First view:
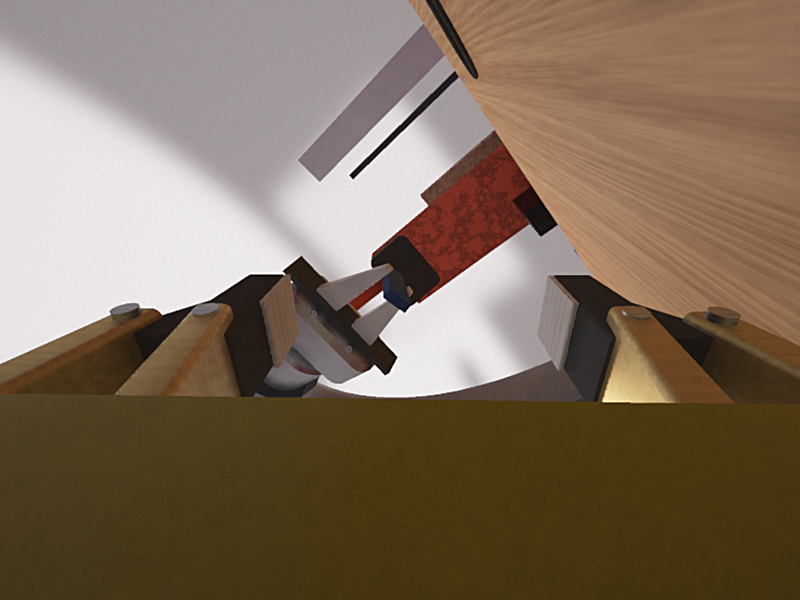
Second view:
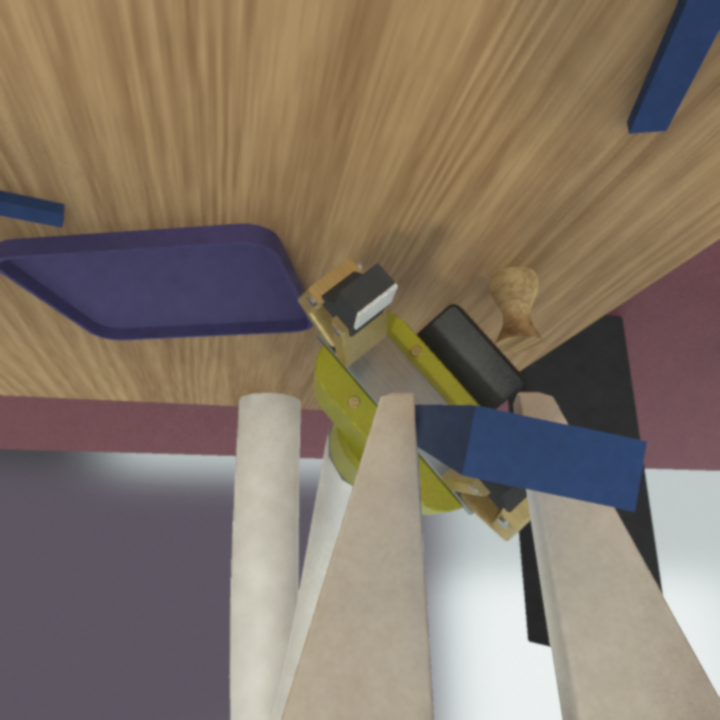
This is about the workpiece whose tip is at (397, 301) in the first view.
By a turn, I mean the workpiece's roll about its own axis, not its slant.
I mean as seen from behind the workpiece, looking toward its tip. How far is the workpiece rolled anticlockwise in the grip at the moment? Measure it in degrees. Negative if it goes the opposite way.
-12
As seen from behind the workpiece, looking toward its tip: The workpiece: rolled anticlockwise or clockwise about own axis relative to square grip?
Clockwise
